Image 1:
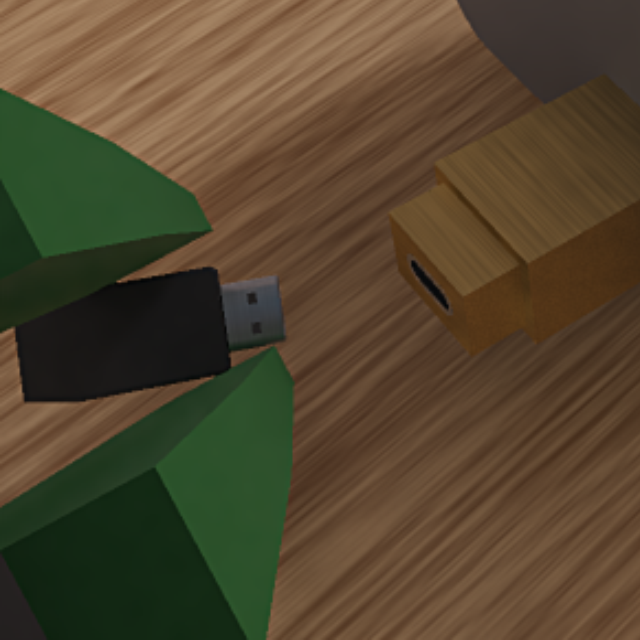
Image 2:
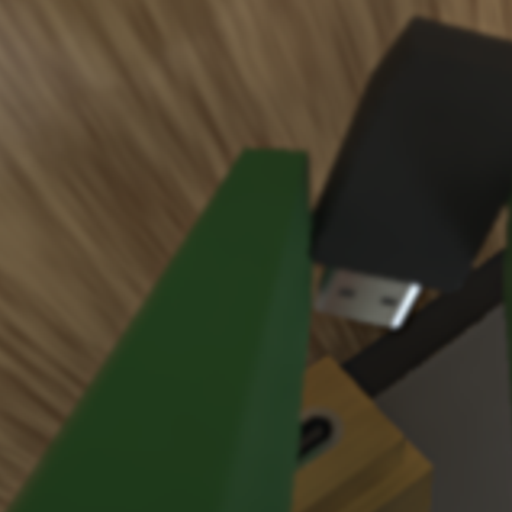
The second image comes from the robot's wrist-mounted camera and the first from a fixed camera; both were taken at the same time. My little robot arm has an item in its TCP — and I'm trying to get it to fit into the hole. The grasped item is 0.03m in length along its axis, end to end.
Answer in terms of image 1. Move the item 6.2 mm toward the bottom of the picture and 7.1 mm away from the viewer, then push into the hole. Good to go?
Not yet. That move goes the wrong way. Swing the item's tail end 19.2 degrees toward the bottom of the picture and 13.6 degrees toward the viewer, pivoting on its leading end. Turn it 40.7 degrees anticlockwise, as seen from its tail end. Move the item 6.2 mm toward the bottom of the picture and 7.1 mm toward the viewer. Then slide it straight in.
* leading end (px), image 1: [282, 308]
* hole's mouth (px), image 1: [429, 284]
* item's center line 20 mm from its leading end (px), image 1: [110, 339]
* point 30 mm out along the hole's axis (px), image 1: [204, 411]
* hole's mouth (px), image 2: [293, 446]
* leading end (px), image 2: [355, 310]
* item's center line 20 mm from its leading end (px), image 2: [436, 148]
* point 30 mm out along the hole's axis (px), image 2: [263, 302]
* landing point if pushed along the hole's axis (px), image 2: [360, 380]
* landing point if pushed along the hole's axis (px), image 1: [392, 248]
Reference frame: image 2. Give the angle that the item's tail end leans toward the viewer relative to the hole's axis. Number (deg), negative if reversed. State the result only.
-10.9
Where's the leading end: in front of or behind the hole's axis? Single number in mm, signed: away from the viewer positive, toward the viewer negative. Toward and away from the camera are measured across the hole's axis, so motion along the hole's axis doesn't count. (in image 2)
6.2
